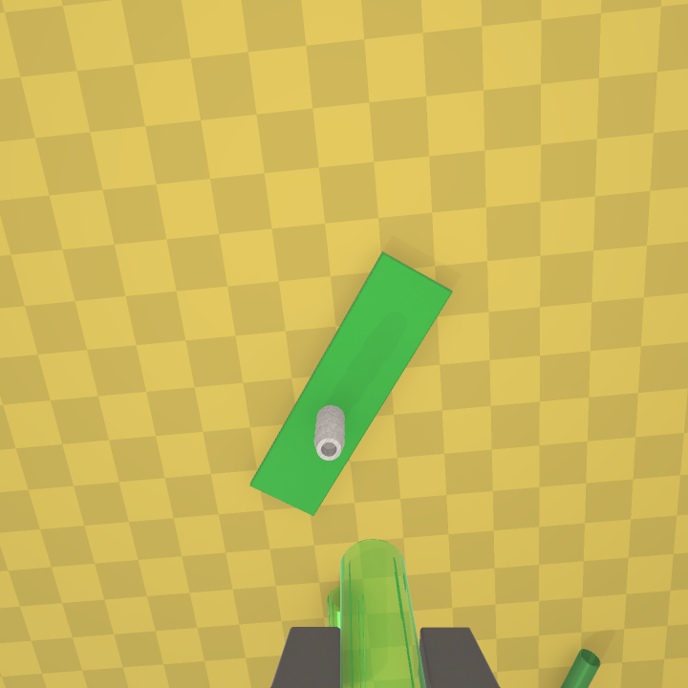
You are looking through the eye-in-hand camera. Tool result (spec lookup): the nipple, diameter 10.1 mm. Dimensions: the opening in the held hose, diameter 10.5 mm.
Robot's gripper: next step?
Swing the held hose's back end 2° farther from the camera, pivoting on its leading end. Move the held hose 11.2 mm left and 0.9 mm farther from the camera. Then slide it straight on.
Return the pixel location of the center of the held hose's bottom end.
(372, 566)
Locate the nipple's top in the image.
(328, 449)
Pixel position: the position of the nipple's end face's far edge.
(329, 460)
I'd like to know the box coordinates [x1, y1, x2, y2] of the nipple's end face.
[316, 438, 341, 460]
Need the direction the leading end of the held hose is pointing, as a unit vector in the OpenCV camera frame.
[-0.01, -0.26, 0.97]
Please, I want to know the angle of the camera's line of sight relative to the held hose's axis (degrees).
36°
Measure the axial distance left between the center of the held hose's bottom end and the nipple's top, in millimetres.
56.4 mm
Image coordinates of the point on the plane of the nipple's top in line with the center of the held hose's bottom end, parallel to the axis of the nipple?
(364, 446)
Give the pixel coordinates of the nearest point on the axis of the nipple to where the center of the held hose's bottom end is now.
(321, 569)
